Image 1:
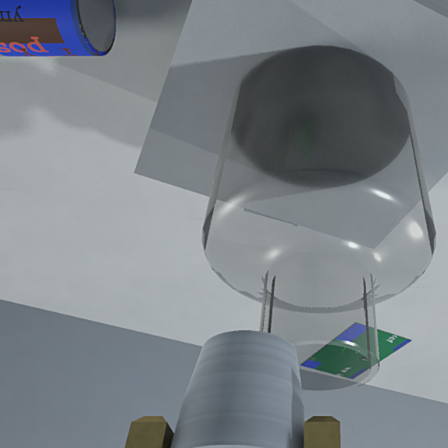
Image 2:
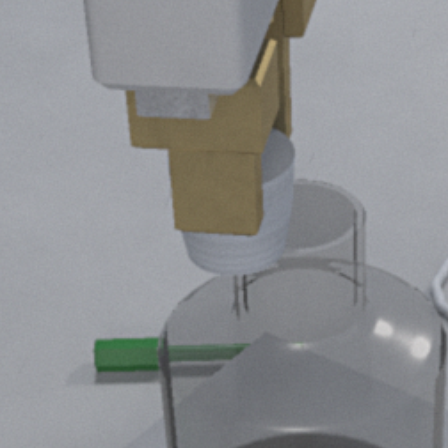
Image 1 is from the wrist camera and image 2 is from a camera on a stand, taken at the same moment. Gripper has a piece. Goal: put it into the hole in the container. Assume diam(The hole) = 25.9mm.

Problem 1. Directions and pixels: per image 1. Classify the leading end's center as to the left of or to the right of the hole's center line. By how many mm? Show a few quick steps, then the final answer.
Leading end at [250, 353], hole at [317, 368]
Gap along the axis ≈ 1.2 mm
Pushed straight in, it lands at [250, 348]
Its miss has a component of 68.3 px to the left
Scale that way ≈ 4.25 px/mm
Offset = 68.3 / 4.25 = 16.1 mm
Final answer: Left, 16.1 mm
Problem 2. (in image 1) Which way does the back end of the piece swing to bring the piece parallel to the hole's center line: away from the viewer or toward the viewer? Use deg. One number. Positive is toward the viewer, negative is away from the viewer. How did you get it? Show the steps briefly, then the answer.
Leading end at [250, 353]
10 mm back along its center line: [244, 398]
If it were straight, that would be at [244, 398]
The difference has a component of 0.0 px away from the viewer
At about 1.86 px/mm, that's 0.0 / 1.86 = 0.0 mm
Its back end leans asin(0.0 / 10) = 0° that way
Final answer: 0
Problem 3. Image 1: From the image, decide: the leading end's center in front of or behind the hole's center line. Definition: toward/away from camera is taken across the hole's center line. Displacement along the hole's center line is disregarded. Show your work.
Image 1: leading end at [250, 353], hole at [317, 368]
Image 2: leading end at [236, 247], hole at [297, 215]
Let g be the gap along the axis, d the offset away from image 1's camera, and s the offset to the right in image 1
s ≈ -16.1 mm
In image 1 it looks -3.2 mm out along the axis: 0.91 g + 0.4 d + 0.03 s = -3.2
In image 2 it looks -13.5 mm across the axis (right is positive): 0.96 d + 0.27 s = -13.5
Solving: g = 1.2 mm, d = -9.5 mm
Final answer: In front
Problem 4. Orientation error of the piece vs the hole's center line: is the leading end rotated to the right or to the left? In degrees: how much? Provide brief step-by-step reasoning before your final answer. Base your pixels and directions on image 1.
Leading end at [250, 353]
10 mm back along its center line: [244, 398]
If it were straight, that would be at [244, 398]
The difference has a component of 0.0 px to the right
At about 4.74 px/mm, that's 0.0 / 4.74 = 0.0 mm
Its back end leans asin(0.0 / 10) = 0° that way
Final answer: 0 degrees
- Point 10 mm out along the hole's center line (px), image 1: [317, 412]
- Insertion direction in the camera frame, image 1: [0.00, -0.70, 0.72]
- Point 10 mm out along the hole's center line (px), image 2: [296, 177]
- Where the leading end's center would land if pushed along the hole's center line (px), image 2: [236, 251]
